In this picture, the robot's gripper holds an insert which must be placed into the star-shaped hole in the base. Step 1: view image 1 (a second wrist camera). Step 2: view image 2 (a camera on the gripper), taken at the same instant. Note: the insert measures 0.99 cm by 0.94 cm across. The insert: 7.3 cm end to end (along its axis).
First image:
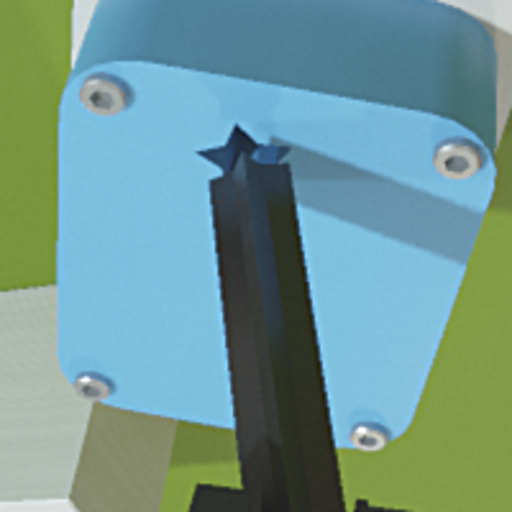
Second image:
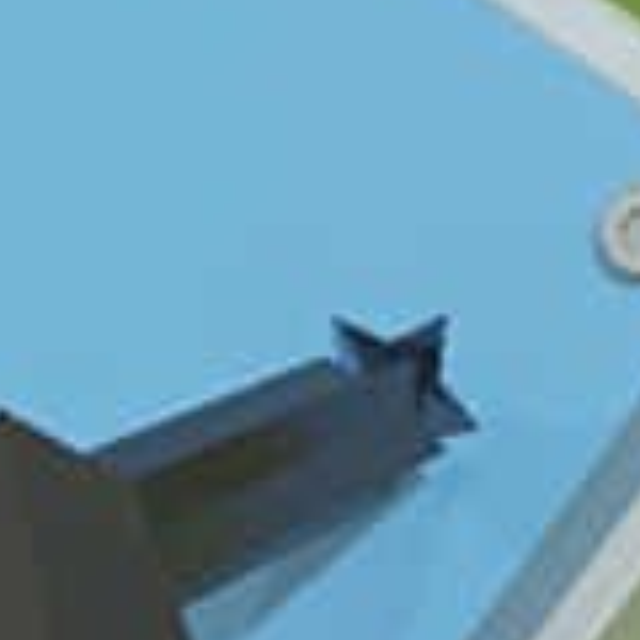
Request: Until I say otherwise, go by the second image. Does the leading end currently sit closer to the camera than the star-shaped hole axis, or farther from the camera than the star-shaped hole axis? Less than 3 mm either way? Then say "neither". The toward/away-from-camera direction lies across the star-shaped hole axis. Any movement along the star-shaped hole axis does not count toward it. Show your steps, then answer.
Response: The second image: leading end at (375, 422), star-shaped hole at (388, 397)
The first image: leading end at (251, 178), star-shaped hole at (246, 161)
Let g be the gap along the axis, d the offset away from the second image's camera, and s the offset downward in the second image
s ≈ 1.5 mm
In the second image it looks 0.8 mm out along the axis: 0.3 g + 0.95 d - 0.01 s = 0.8
In the first image it looks 1.9 mm out along the axis: 0.71 g + 0.56 d - 0.43 s = 1.9
Solving: g = 3.9 mm, d = -0.4 mm
Final answer: neither

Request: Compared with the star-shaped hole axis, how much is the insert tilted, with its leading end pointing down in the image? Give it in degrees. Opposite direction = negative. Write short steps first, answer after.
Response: Leading end at (375, 422)
20 mm back along its center line: (222, 494)
If it were straight, that would be at (263, 422)
The difference has a component of 73.1 px down in the image
At about 18.22 px/mm, that's 73.1 / 18.22 = 4.0 mm
Its rear end leans asin(4.0 / 20) = 12° that way, so its leading end points up in the image
Final answer: -12

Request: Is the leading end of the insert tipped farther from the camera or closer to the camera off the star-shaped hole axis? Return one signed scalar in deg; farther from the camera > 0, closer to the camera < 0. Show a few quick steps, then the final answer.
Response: Leading end at (375, 422)
20 mm back along its center line: (222, 494)
If it were straight, that would be at (263, 422)
The difference has a component of 42.4 px farther from the camera
At about 17.11 px/mm, that's 42.4 / 17.11 = 2.5 mm
Its rear end leans asin(2.5 / 20) = 7° that way, so its leading end points closer to the camera
Final answer: -7
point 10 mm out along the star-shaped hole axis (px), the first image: (234, 221)
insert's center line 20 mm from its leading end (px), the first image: (268, 309)
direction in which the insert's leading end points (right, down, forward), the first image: [-0.12, -0.74, 0.66]
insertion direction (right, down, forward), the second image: [0.45, 0.14, 0.88]
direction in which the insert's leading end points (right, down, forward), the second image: [0.55, -0.07, 0.83]
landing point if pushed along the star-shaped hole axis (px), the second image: (394, 422)
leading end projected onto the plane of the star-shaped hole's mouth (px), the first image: (255, 155)
